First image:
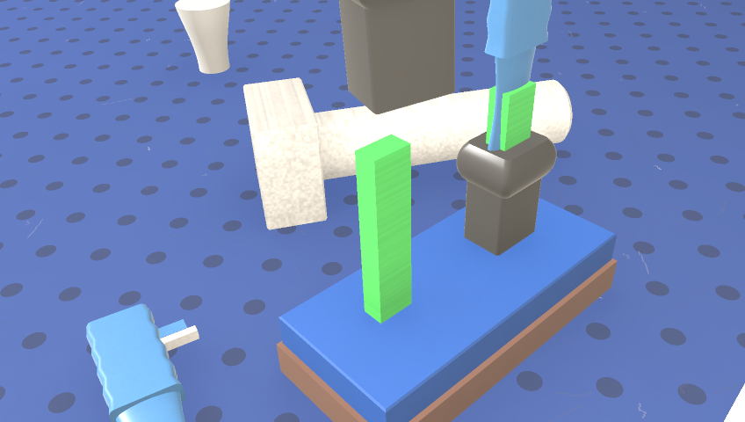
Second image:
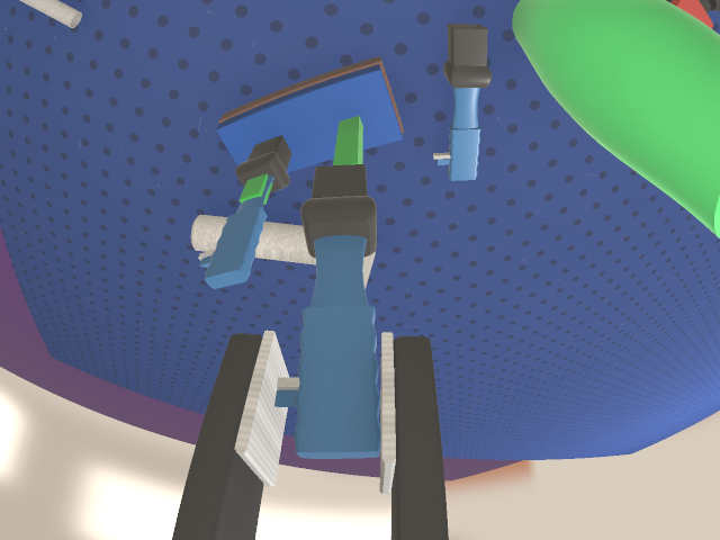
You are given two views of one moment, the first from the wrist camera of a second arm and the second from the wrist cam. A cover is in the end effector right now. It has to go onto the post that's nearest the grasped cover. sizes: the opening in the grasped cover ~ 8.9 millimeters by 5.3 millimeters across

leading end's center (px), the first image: (401, 92)
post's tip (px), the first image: (383, 147)
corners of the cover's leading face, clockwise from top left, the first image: (346, 91), (423, 70), (457, 93), (375, 116)
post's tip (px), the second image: (347, 172)
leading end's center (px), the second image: (341, 180)
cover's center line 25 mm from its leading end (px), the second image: (340, 239)
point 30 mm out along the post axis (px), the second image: (343, 235)
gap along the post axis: 12.3 mm
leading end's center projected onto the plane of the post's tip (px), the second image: (343, 158)
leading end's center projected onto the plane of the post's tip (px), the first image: (401, 159)

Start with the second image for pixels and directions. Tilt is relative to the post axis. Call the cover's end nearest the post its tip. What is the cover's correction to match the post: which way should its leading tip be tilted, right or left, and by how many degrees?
Right, 2.2 degrees

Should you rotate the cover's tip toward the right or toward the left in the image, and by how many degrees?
Toward the right, 2.2°

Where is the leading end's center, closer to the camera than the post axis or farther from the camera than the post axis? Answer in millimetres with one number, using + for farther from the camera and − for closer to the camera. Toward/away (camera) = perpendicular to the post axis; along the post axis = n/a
-5.3

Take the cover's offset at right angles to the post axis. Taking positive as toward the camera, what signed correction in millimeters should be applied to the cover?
-5.3 mm

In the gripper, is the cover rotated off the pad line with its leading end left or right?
left

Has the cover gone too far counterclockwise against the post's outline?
No

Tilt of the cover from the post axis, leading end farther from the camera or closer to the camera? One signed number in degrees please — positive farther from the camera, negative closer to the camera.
-0.2
